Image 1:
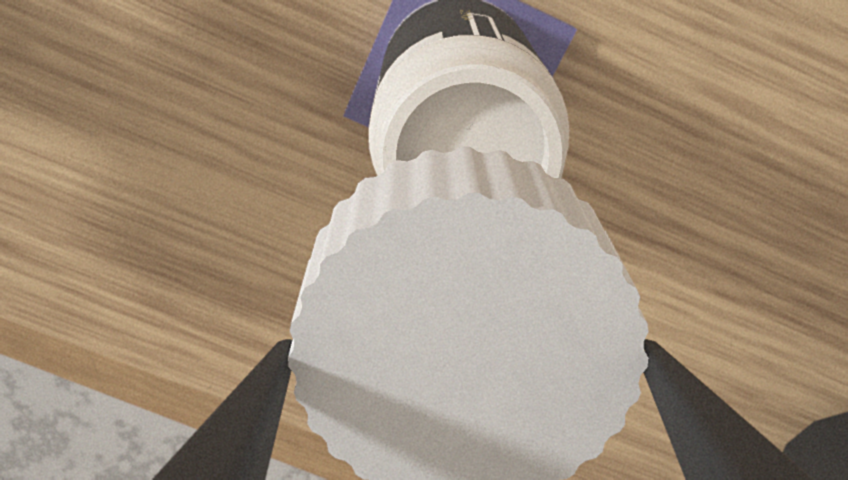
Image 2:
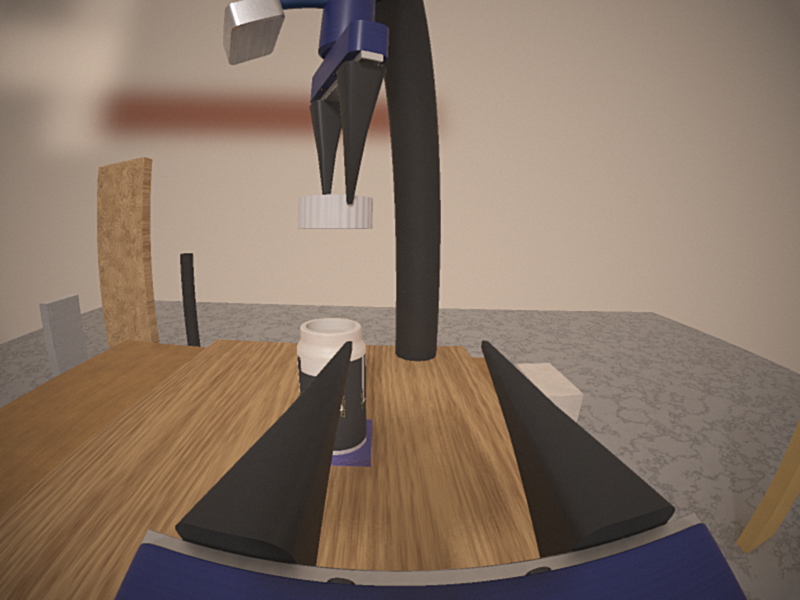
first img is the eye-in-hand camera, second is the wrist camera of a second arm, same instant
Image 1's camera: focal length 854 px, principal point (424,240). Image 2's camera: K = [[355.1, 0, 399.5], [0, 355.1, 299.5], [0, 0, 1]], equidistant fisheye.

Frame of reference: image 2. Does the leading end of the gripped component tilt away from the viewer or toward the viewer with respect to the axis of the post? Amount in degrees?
0°
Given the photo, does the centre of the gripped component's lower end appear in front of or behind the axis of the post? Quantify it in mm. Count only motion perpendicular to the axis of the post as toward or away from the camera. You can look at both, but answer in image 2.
In front, 5.3 mm
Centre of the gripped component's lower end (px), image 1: (461,296)
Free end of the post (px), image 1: (472,158)
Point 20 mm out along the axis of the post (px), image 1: (476,182)
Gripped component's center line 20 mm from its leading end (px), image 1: (467,351)
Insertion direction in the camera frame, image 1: [0.00, -0.39, 0.92]
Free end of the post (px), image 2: (330,325)
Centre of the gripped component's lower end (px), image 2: (335,228)
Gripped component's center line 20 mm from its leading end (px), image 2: (335,202)
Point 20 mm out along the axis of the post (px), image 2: (330,301)
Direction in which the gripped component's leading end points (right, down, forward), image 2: [-0.03, 0.98, 0.19]
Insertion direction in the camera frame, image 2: [-0.03, 0.98, 0.20]
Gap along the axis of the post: 78.4 mm
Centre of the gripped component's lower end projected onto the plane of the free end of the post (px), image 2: (335,326)
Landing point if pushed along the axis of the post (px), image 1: (449,165)
